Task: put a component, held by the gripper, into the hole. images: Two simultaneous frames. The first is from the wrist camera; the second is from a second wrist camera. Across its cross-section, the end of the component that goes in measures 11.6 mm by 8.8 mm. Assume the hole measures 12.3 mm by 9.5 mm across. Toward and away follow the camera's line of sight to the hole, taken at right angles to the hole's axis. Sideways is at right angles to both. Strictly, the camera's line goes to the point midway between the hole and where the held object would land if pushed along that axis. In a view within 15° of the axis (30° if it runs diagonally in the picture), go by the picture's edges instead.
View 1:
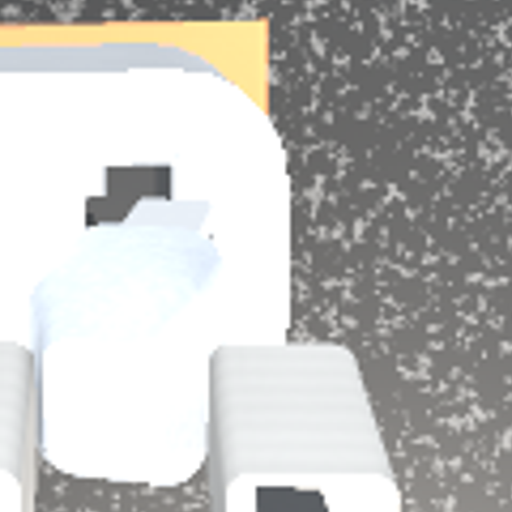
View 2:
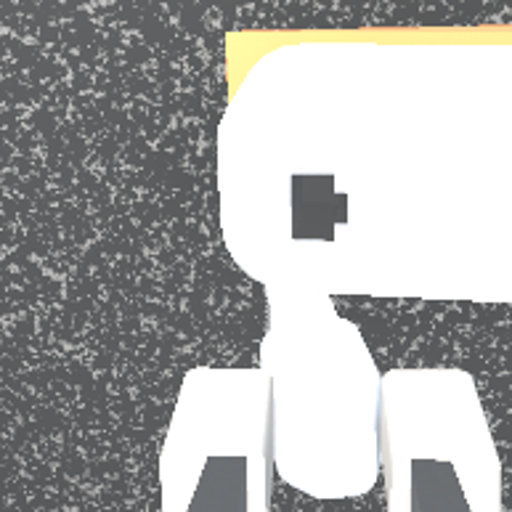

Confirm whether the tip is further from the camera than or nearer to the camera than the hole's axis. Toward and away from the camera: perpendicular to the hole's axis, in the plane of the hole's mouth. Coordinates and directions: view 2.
further
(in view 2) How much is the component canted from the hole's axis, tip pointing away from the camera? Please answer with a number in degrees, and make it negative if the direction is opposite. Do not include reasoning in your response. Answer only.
6
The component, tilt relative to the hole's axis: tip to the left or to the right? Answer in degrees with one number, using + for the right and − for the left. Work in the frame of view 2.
-17
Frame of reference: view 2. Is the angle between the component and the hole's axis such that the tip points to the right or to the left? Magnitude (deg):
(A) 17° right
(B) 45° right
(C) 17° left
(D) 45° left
C
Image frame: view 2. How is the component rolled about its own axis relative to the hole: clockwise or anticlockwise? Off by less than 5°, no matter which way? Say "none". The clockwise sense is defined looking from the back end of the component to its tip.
none
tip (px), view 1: [179, 263]
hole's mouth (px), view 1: [139, 222]
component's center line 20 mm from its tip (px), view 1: [134, 343]
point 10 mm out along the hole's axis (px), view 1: [151, 247]
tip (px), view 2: [289, 312]
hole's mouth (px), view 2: [312, 207]
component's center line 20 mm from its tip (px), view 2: [318, 395]
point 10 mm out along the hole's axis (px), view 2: [305, 234]
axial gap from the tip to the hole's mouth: 27.8 mm
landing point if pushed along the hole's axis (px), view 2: [312, 226]
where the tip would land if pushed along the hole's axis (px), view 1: [140, 189]
